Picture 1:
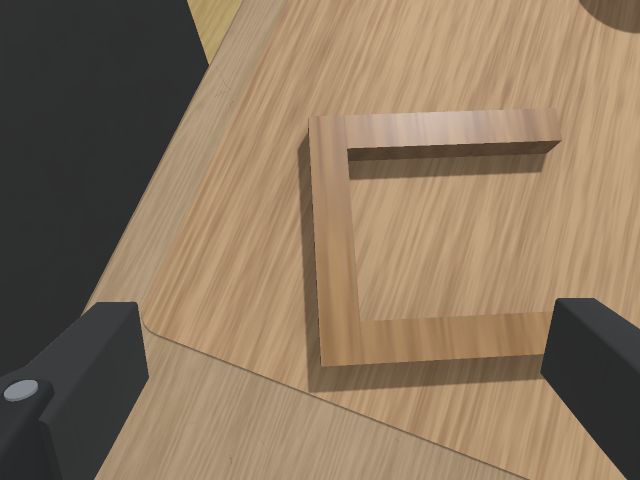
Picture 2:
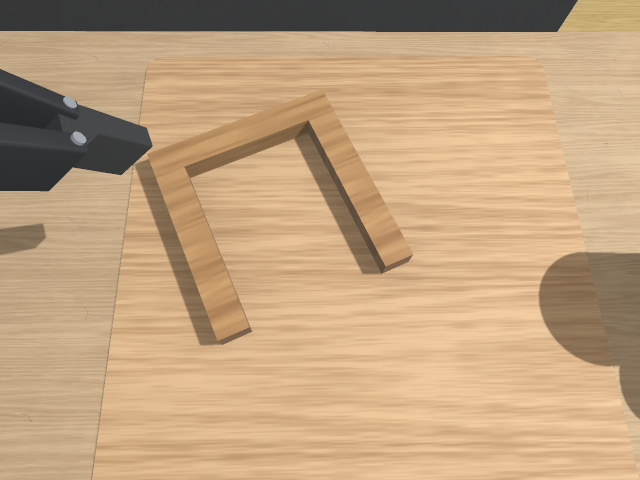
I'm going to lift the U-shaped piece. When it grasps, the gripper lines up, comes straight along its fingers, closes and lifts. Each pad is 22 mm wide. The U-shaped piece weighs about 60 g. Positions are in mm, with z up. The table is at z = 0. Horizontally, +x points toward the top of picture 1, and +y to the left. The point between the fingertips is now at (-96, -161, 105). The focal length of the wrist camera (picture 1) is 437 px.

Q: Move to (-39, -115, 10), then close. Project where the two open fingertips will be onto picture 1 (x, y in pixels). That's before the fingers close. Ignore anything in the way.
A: (130, 225) and (337, 224)

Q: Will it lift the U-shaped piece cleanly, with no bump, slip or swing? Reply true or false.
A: false

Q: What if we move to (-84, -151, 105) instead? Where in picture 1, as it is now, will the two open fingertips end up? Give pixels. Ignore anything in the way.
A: (109, 290) and (503, 287)
